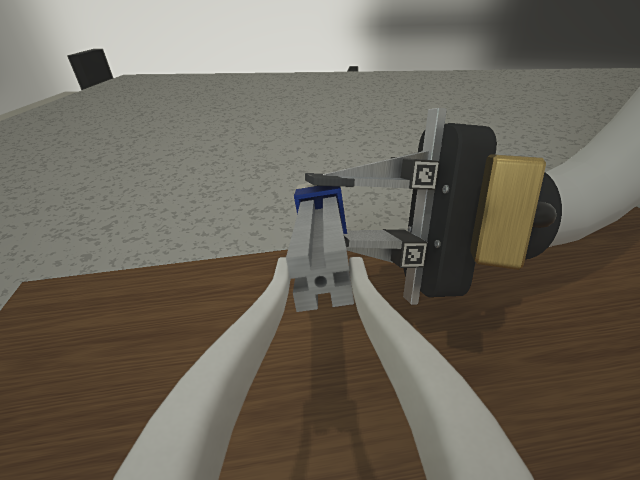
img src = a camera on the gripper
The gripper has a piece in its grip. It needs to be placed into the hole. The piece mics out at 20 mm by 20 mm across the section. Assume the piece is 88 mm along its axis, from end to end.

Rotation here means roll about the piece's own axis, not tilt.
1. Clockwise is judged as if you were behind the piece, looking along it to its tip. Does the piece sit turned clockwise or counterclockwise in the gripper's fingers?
Counterclockwise
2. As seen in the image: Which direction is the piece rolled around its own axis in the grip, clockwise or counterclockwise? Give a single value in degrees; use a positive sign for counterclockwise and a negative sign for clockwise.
9
